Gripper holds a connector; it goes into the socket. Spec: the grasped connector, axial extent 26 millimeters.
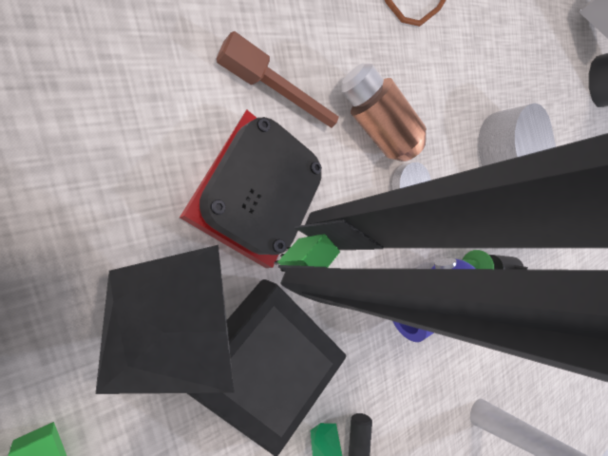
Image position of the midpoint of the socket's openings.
(251, 201)
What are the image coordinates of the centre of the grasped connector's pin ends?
(284, 259)
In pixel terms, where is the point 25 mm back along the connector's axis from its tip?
(320, 256)
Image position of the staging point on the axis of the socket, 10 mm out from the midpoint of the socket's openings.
(263, 198)
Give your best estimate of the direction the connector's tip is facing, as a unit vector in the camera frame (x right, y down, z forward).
[-0.47, 0.12, 0.87]
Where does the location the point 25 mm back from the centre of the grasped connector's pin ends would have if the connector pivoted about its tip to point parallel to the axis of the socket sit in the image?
(327, 260)
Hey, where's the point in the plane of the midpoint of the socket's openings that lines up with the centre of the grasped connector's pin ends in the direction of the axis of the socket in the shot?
(265, 258)
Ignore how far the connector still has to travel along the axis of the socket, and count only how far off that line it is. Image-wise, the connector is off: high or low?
Low
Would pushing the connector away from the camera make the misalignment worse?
Yes
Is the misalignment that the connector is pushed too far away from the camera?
Yes
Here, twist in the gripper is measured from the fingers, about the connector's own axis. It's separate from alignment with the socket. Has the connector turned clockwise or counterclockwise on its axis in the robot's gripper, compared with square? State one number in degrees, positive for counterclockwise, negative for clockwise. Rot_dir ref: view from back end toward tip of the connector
-19
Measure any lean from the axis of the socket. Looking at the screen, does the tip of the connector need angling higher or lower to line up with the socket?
Higher
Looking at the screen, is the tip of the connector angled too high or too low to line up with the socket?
Too low
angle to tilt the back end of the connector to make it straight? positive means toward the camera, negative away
-5°
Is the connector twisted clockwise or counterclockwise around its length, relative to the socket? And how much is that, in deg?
clockwise, 17°
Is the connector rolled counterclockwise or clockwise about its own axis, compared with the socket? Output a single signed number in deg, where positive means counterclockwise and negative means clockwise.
-17
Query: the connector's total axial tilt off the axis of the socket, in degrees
7°
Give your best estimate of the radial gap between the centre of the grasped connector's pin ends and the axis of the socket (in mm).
23.4 mm
